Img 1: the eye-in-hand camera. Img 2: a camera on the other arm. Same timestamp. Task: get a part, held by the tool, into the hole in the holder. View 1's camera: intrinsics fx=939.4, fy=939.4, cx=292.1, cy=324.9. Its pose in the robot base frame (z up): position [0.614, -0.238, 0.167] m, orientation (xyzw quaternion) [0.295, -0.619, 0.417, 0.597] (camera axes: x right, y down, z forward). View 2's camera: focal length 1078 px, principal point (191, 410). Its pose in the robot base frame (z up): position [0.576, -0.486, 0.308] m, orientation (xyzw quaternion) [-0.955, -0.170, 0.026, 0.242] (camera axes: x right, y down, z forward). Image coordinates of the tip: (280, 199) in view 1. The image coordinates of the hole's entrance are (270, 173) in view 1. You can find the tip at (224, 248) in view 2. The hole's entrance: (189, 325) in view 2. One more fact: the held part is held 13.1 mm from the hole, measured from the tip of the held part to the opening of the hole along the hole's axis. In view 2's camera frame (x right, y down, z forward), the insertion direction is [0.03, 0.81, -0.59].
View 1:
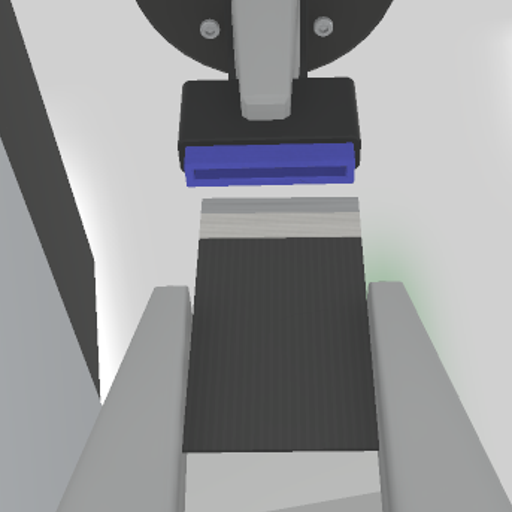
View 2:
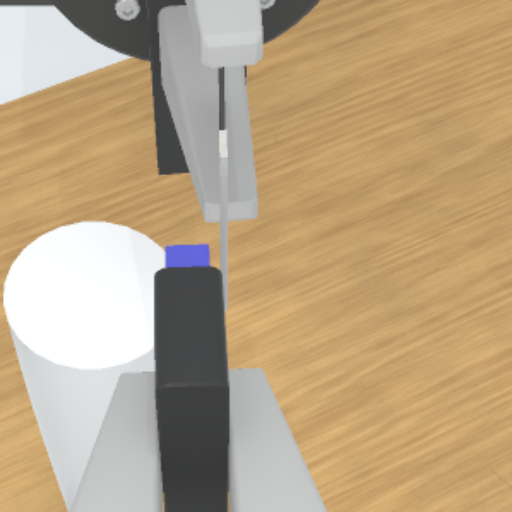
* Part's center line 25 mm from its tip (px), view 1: (280, 304)
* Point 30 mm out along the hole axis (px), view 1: (271, 292)
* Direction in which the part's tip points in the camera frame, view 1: [-0.01, -0.75, 0.66]
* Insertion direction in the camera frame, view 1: [-0.03, -0.77, 0.64]
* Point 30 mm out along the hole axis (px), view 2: (184, 180)
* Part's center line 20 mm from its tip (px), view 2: (222, 158)
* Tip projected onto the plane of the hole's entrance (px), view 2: (228, 315)
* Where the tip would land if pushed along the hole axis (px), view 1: (279, 150)

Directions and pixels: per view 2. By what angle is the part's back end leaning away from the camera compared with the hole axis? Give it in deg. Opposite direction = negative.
1

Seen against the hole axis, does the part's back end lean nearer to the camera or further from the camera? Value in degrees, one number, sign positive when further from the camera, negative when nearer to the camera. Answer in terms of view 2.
1

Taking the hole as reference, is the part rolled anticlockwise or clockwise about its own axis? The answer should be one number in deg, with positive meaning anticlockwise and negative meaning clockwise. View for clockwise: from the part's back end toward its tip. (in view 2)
0

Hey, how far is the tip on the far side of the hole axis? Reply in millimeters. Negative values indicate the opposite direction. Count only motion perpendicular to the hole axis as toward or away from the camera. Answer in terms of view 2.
-1.7

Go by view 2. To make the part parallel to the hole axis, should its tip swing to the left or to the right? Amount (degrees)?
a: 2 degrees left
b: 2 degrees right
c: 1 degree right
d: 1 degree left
b

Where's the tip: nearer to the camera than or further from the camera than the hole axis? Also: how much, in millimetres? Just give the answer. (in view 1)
5.5 mm nearer

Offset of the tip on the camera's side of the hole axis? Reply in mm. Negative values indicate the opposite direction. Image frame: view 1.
5.5
